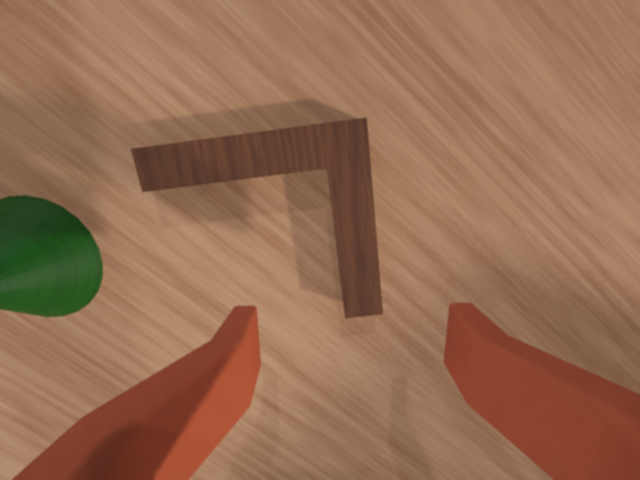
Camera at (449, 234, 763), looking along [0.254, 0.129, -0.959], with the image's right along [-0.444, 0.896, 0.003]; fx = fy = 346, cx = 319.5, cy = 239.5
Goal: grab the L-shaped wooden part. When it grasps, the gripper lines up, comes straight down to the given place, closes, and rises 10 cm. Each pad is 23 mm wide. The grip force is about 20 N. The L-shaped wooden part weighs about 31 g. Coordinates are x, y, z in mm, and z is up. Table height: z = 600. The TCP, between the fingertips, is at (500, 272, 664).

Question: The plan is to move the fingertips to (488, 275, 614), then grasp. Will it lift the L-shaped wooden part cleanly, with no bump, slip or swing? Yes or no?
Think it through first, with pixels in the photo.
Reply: Open fingertips: (293, 259) and (427, 257)
Their height above the table: 14 mm
Way in: clear.
The fingers overlap it by 4 mm from their tips.
Width at the pads: 19 mm
Once gripped, the pads press on it head-on.
Weight: about 31 g
Center of mass: (298, 192), 40 mm horizontally from the middle of where it's gripped
The pads can hold that.
Answer: Yes
